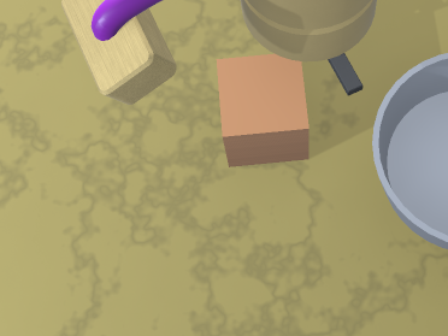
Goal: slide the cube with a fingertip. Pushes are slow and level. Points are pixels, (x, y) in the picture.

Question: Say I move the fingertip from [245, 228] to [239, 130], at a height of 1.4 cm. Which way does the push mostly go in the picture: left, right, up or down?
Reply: up

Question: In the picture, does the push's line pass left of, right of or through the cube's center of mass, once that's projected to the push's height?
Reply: Left of it

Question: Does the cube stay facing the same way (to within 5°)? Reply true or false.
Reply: false
